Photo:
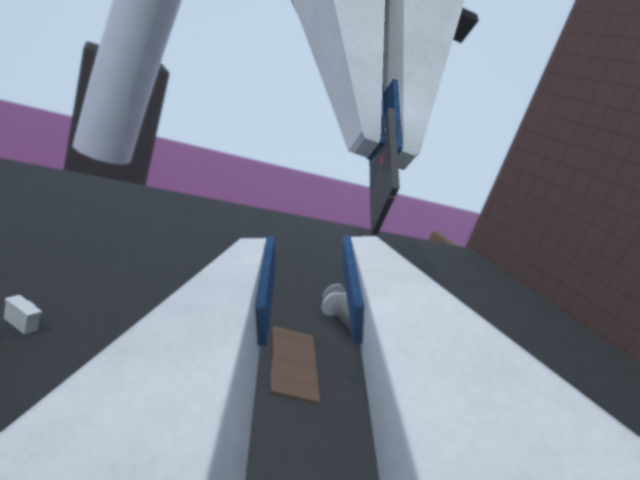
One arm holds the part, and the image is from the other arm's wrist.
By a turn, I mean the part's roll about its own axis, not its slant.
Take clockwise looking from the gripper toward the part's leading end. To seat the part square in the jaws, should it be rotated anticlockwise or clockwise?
Anticlockwise
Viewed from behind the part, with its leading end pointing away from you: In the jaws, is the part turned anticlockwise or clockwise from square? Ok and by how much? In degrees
14 deg clockwise
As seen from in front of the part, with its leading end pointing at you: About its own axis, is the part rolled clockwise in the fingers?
No
